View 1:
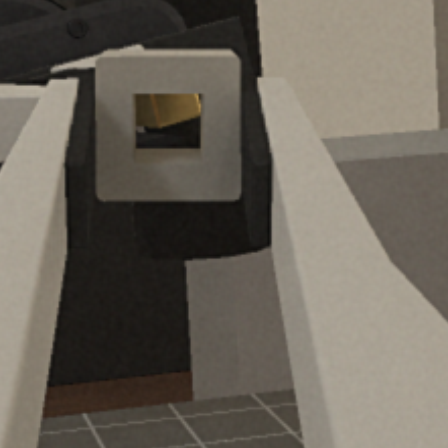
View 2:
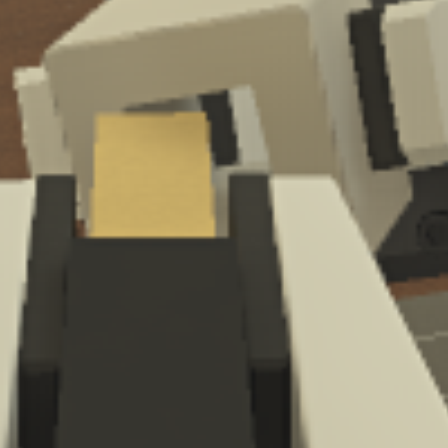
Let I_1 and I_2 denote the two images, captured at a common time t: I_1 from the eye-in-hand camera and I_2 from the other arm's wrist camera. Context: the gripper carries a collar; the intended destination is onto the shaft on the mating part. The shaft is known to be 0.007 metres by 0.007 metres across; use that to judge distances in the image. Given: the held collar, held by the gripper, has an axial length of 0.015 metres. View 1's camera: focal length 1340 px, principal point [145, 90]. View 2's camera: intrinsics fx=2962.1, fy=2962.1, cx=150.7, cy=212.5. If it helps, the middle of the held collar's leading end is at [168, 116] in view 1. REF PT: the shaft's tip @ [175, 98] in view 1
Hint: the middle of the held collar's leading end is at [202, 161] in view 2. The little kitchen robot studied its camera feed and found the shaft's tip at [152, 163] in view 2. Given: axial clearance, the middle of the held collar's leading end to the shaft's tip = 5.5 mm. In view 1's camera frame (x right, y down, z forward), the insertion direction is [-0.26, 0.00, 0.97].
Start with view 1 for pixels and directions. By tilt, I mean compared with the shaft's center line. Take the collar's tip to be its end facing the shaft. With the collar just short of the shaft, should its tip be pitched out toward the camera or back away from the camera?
Out toward the camera

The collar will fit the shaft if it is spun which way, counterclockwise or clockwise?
counterclockwise

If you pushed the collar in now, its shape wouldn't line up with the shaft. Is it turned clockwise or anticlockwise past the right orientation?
It's turned clockwise past it.

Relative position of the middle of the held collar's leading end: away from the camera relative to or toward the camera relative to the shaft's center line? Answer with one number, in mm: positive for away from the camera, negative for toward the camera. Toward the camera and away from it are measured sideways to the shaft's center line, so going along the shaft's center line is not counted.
-2.7

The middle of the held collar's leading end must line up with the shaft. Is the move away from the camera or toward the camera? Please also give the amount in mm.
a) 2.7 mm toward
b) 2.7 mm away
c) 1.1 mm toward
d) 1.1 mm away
b
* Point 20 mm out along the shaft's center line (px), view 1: [219, 98]
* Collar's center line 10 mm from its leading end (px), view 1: [168, 124]
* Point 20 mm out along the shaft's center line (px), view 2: [151, 74]
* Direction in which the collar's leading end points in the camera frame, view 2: [-0.28, 0.31, -0.91]
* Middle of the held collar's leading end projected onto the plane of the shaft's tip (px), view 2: [203, 188]
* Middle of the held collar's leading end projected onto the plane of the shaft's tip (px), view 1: [157, 115]

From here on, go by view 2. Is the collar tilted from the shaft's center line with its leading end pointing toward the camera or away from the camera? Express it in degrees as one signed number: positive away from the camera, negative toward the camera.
-1
